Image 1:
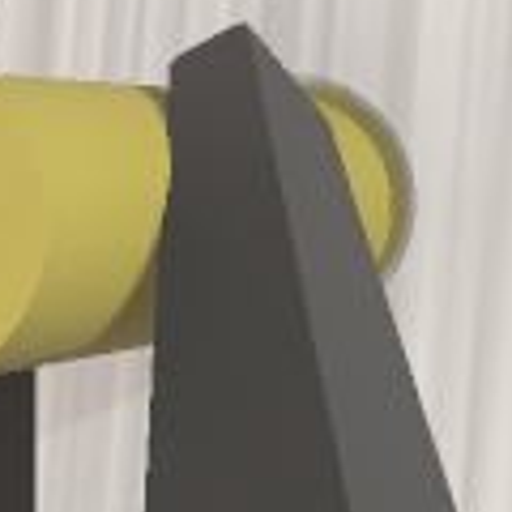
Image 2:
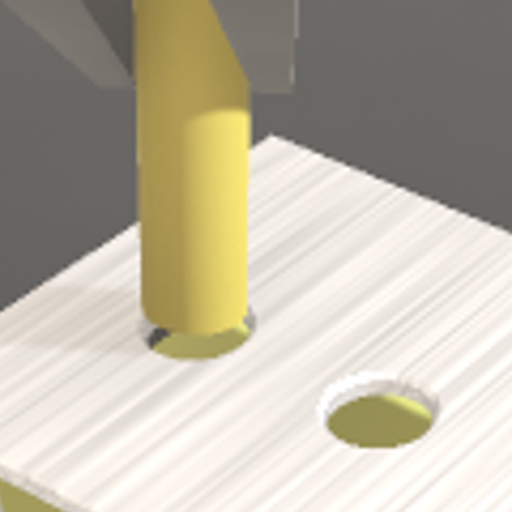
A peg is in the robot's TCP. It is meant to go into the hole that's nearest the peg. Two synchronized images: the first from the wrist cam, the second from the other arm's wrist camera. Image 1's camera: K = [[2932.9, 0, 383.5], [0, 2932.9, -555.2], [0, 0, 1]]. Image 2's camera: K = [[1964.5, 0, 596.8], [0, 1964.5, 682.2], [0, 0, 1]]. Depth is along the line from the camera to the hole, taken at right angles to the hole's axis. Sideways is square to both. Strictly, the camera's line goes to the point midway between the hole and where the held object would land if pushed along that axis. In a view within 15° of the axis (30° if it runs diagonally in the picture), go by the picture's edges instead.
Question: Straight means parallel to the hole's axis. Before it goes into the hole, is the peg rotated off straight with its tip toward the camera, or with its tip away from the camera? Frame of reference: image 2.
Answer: It's rotated with its tip toward the camera.
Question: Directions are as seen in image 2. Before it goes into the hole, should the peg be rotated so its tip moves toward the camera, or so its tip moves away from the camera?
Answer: It should be rotated so its tip moves away from the camera.
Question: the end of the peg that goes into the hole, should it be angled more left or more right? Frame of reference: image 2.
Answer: right
